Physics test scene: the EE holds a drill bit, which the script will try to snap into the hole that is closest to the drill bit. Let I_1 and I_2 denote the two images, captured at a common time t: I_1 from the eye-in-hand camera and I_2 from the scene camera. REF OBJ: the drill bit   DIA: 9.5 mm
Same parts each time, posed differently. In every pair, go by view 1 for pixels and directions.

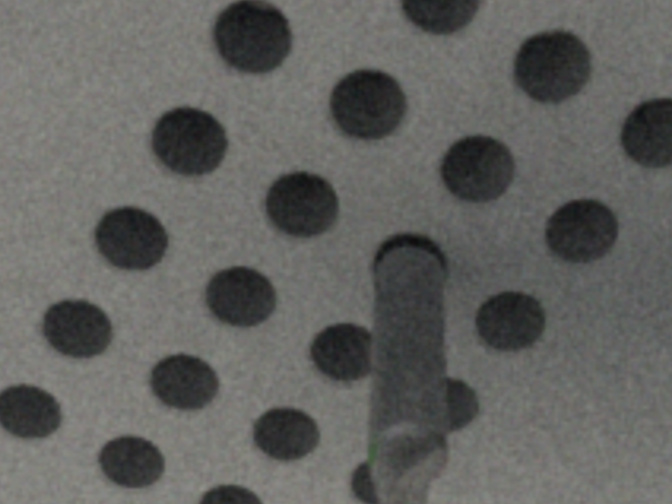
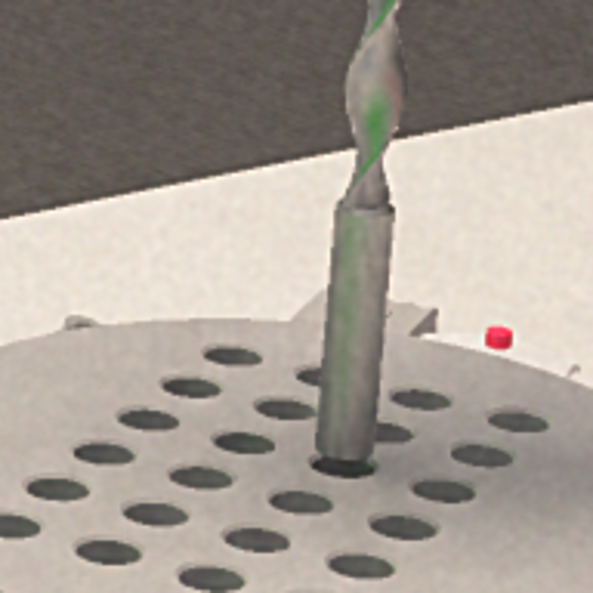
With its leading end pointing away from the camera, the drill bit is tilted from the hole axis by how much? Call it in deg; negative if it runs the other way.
0

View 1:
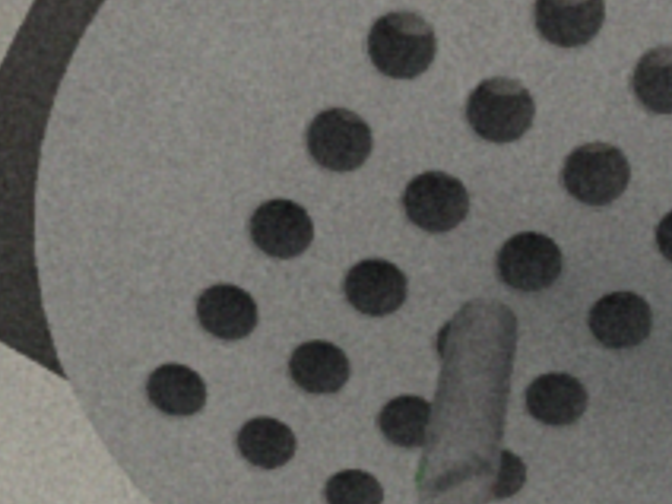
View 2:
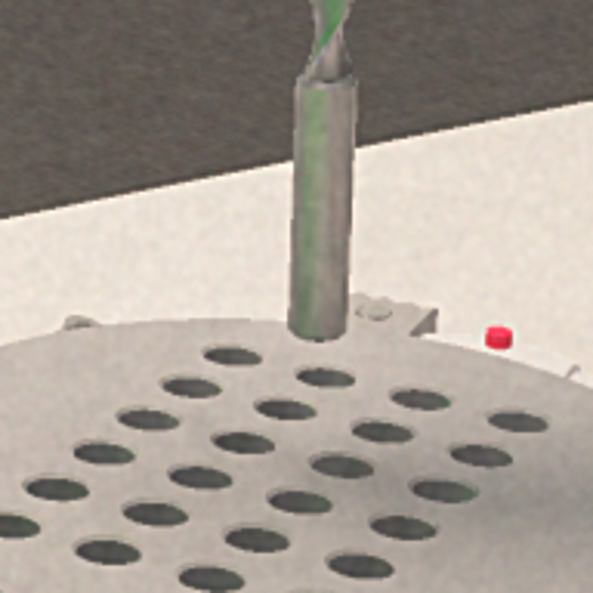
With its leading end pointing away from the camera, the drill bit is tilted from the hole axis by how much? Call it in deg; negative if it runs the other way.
0

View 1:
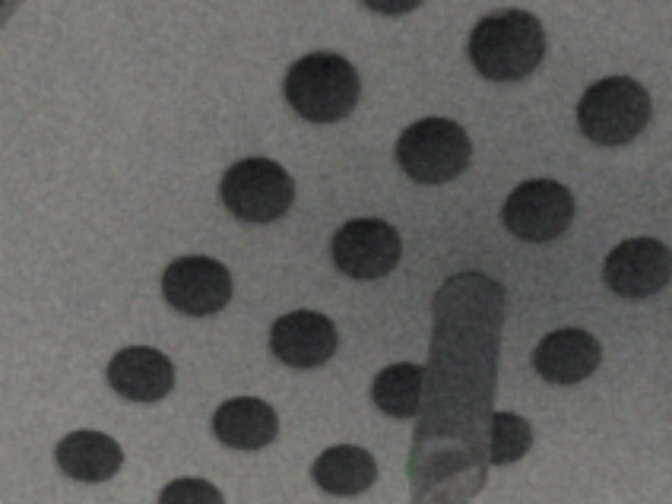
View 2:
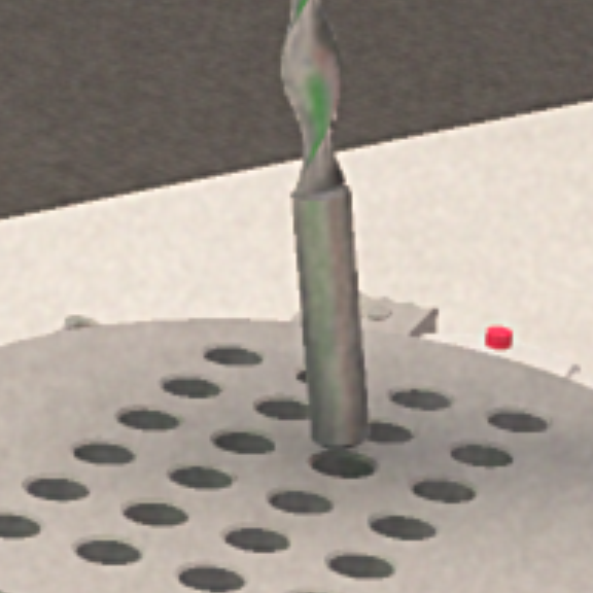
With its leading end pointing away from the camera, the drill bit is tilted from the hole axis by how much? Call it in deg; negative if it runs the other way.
4

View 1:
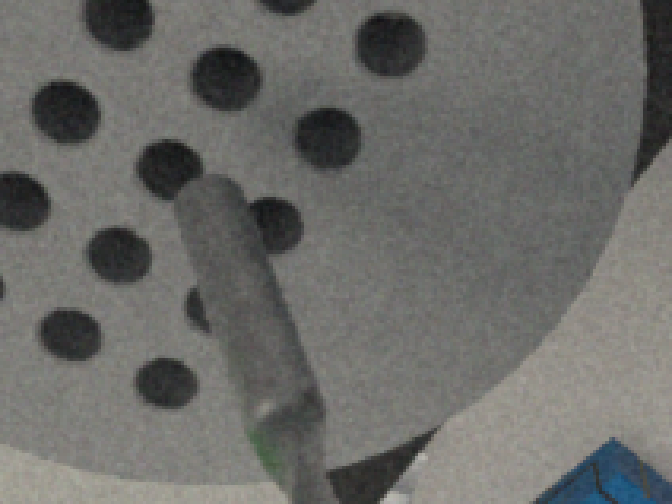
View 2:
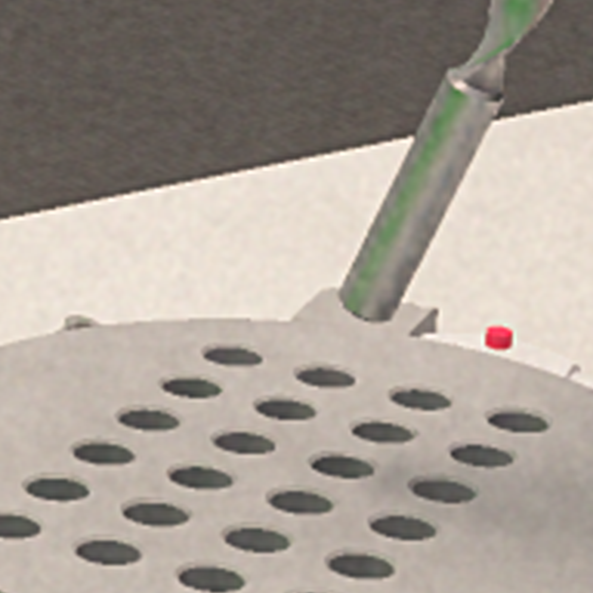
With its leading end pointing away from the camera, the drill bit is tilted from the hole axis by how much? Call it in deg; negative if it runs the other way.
-5

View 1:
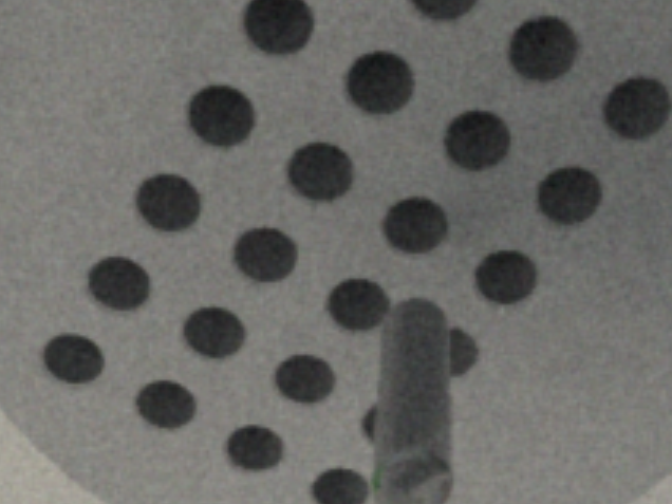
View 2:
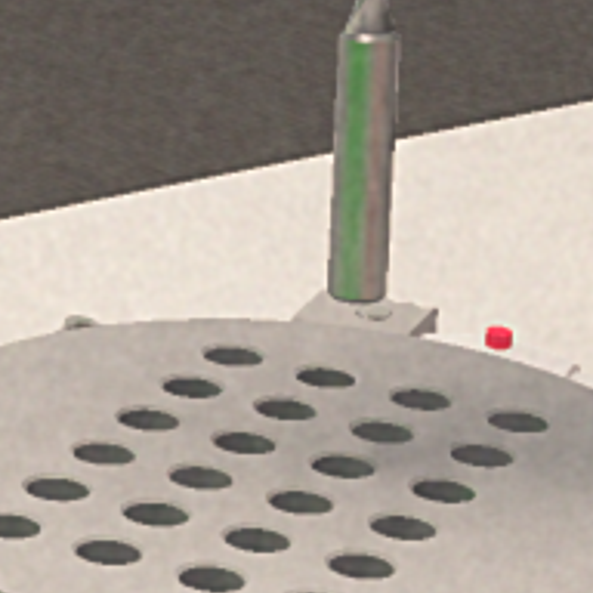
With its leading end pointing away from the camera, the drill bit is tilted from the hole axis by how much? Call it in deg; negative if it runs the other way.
7

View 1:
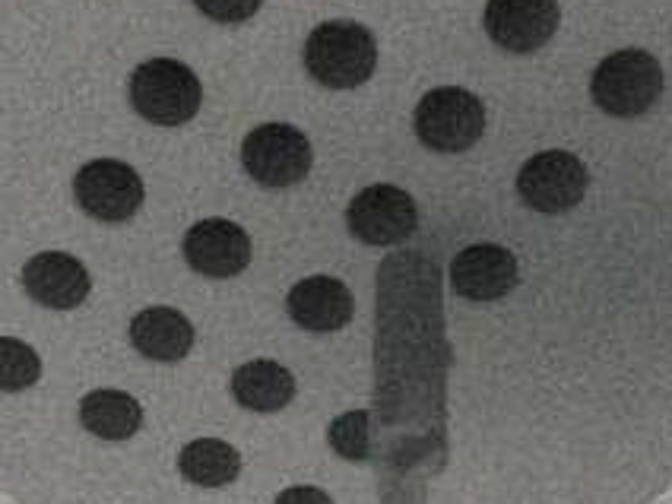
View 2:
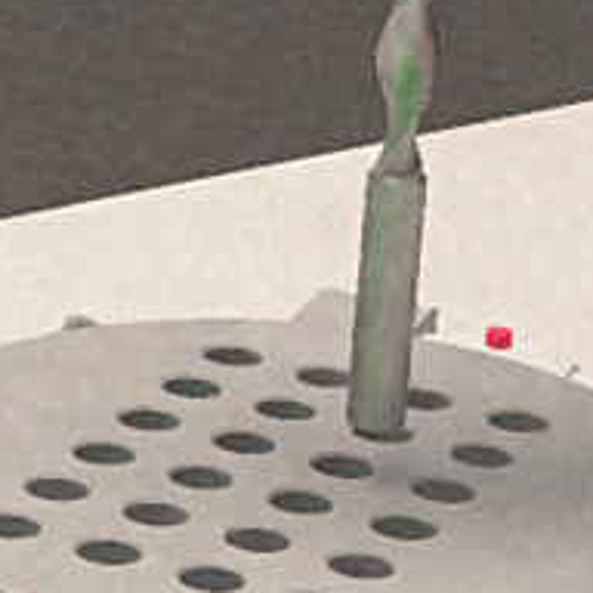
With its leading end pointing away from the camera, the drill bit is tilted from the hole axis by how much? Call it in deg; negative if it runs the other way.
0
